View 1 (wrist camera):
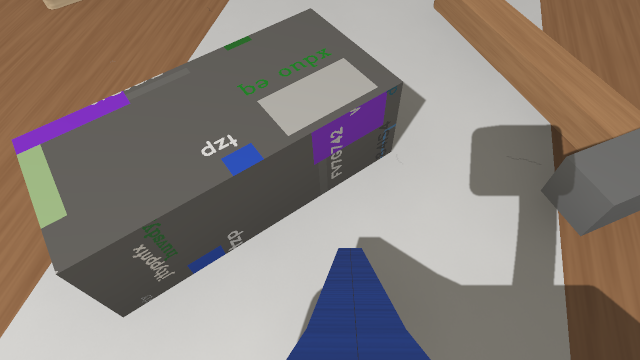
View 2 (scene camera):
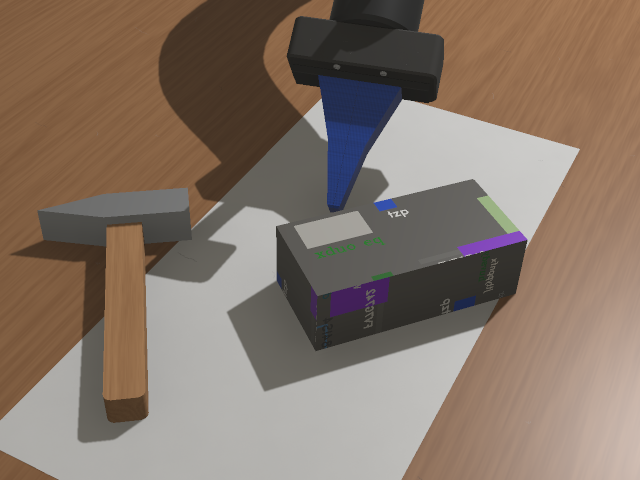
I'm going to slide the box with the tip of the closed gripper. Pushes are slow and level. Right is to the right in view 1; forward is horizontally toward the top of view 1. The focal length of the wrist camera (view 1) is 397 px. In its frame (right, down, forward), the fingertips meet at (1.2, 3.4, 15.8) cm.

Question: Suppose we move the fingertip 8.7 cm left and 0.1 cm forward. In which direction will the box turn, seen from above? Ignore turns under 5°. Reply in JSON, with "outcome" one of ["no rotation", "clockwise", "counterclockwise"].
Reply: {"outcome": "clockwise"}

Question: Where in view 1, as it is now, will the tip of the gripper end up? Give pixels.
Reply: (133, 266)

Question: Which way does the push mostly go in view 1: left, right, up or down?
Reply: left

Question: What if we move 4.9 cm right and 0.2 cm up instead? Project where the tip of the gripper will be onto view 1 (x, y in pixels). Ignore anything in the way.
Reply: (477, 260)
